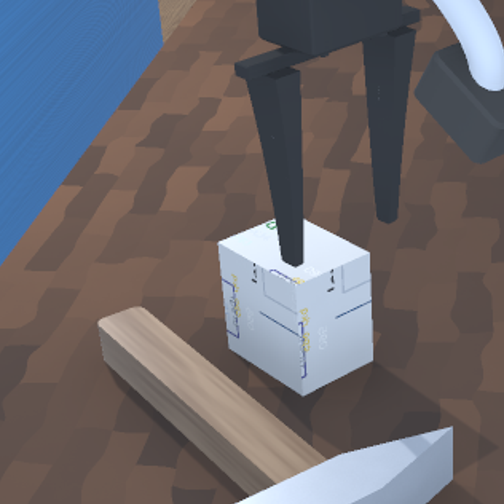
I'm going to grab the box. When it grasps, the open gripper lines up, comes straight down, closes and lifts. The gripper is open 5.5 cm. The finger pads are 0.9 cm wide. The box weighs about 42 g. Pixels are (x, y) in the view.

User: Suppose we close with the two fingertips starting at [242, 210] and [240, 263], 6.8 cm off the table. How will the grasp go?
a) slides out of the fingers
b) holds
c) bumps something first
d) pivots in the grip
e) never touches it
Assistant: e
